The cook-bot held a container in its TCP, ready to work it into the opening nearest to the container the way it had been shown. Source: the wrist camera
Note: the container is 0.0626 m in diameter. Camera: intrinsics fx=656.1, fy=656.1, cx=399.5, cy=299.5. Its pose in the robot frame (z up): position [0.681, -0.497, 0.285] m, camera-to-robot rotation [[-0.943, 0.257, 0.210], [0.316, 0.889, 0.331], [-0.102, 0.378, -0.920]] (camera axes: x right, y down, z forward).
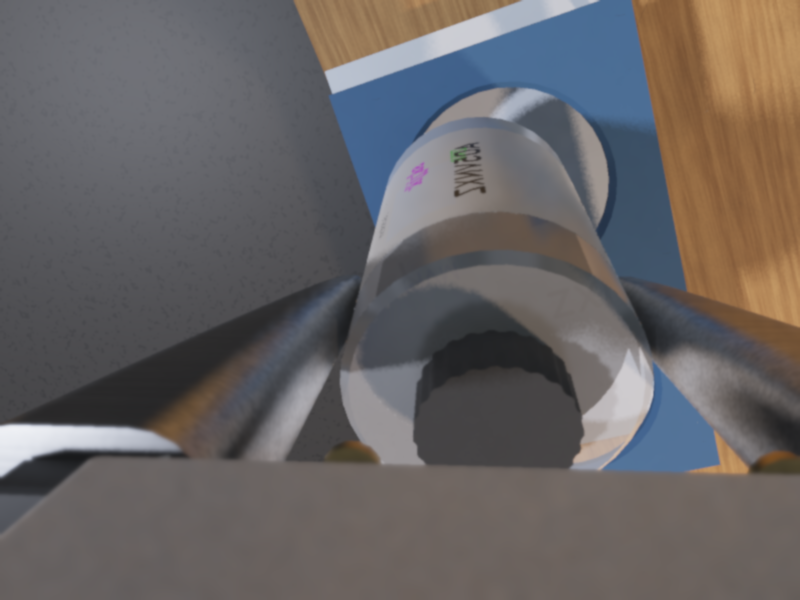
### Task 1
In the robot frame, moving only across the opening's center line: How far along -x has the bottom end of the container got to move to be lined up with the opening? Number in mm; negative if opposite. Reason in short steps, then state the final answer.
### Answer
Move right ≈ 10.4 mm, along [-0.95, 0.32, 0.00]
Move down in the image ≈ -2.6 mm, along [0.32, 0.95, 0.00]
x: 10.4 × -0.95 + -2.6 × 0.32 = -10.7 mm
So: 10.7

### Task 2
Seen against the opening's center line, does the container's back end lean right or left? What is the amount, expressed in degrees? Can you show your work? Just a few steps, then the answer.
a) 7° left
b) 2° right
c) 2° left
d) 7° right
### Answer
Leading end at (476, 208)
50 mm back along its center line: (482, 275)
If it were straight, that would be at (477, 255)
The difference has a component of 6.1 px right
At about 3.74 px/mm, that's 6.1 / 3.74 = 1.6 mm
Its back end leans asin(1.6 / 50) = 2° that way, so its leading end points left
So: b

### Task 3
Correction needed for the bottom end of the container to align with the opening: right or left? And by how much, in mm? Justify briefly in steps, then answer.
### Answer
Leading end at (476, 208), opening at (506, 193)
Gap along the axis ≈ 12.0 mm
Pushed straight in, it lands at (476, 200)
Its miss has a component of 29.8 px left
Scale that way ≈ 2.86 px/mm
Offset = 29.8 / 2.86 = 10.4 mm
So: Right, 10.4 mm

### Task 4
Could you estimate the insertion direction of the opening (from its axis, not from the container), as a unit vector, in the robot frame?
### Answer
[0.00, 0.00, -1.00]

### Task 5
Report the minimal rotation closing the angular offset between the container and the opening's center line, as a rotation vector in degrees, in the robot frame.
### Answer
[7, 0, 0]

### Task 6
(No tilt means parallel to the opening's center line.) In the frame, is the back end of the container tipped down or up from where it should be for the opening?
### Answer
down

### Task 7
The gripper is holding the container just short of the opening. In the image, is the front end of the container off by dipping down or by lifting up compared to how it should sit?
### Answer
up

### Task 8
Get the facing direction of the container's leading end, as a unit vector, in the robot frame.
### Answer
[-0.01, -0.12, -0.99]

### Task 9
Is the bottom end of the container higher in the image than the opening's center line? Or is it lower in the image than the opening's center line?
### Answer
Lower
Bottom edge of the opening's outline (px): (500, 287)
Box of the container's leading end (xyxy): [390, 122, 564, 285]
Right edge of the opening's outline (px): (610, 196)
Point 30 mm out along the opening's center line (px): (511, 216)
